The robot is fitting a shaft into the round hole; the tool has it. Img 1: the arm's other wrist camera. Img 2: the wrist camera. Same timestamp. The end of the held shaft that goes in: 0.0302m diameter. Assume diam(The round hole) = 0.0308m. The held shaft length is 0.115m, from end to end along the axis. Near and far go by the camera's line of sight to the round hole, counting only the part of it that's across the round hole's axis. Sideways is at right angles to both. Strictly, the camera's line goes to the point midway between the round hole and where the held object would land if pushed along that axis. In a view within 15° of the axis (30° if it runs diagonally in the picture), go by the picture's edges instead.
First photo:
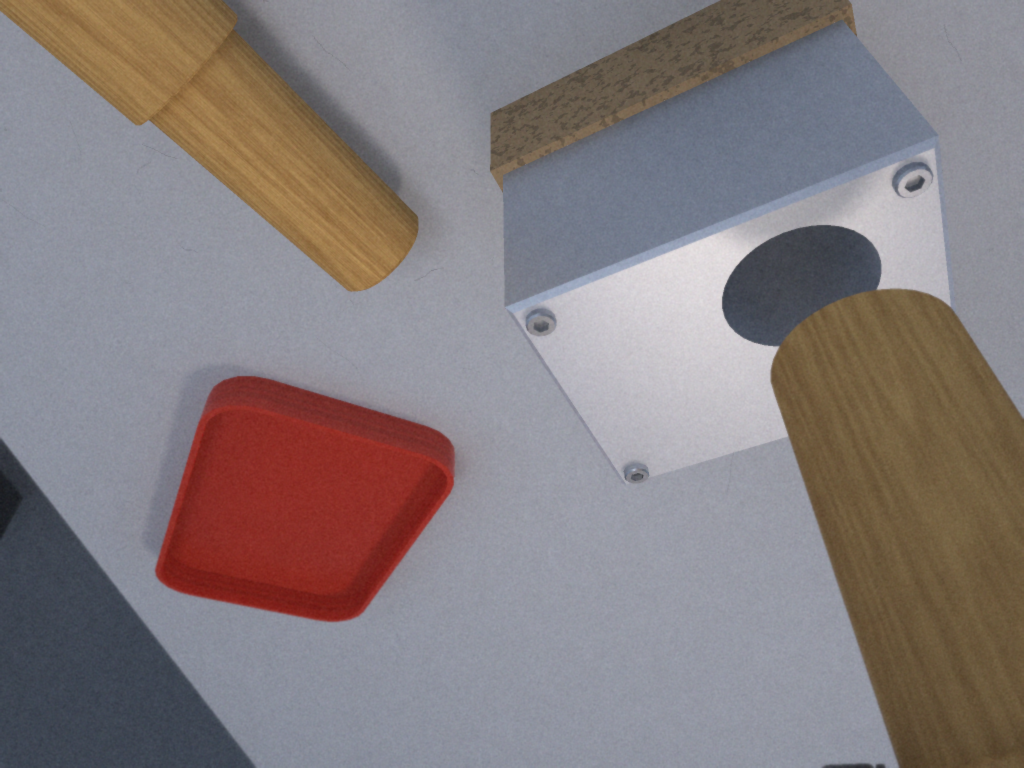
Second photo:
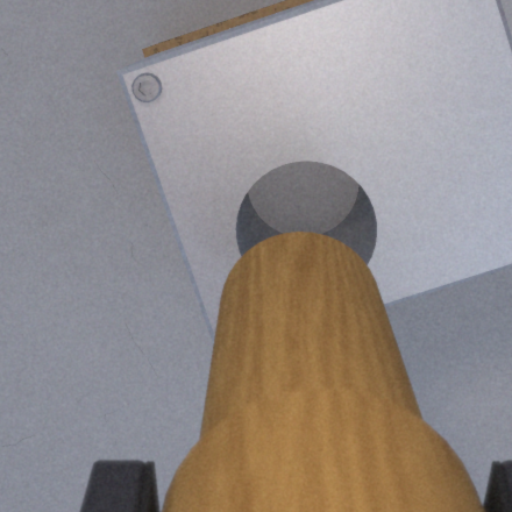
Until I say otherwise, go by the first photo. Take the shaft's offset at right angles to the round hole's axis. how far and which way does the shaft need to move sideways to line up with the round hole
5 mm left
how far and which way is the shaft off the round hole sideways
5 mm right
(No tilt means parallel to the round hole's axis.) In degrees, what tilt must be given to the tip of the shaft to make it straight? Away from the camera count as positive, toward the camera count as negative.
-2°
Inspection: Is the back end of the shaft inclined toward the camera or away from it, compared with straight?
The back end is inclined 2° toward the camera.
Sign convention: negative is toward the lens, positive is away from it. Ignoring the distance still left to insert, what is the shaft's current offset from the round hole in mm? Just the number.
-6
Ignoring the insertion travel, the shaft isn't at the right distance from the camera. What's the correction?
Move it farther from the camera.
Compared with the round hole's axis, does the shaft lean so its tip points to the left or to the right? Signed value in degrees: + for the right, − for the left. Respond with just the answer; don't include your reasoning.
0
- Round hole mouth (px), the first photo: [800, 290]
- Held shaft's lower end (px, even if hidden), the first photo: [861, 355]
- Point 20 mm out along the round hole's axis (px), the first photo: [831, 360]
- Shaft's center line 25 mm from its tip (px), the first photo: [916, 472]
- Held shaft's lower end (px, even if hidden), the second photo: [300, 306]
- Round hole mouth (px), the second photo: [306, 230]
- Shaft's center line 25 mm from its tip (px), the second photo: [305, 366]
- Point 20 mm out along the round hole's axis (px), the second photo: [308, 258]
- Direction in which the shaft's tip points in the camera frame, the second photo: [0.00, -0.13, 0.99]
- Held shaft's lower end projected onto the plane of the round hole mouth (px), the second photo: [298, 263]
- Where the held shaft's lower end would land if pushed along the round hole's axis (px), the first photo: [814, 259]
